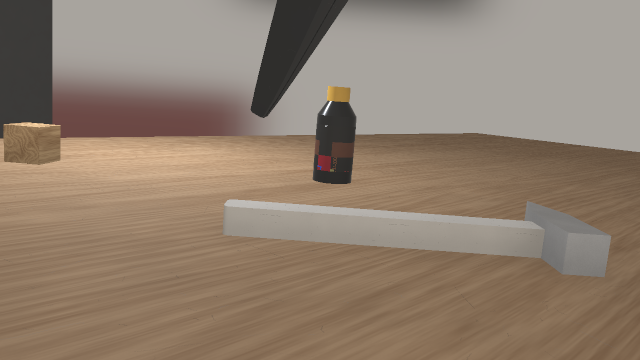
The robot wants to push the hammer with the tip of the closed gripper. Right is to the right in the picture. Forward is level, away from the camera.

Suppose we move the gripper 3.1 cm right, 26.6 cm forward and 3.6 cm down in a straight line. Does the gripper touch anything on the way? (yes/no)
yes
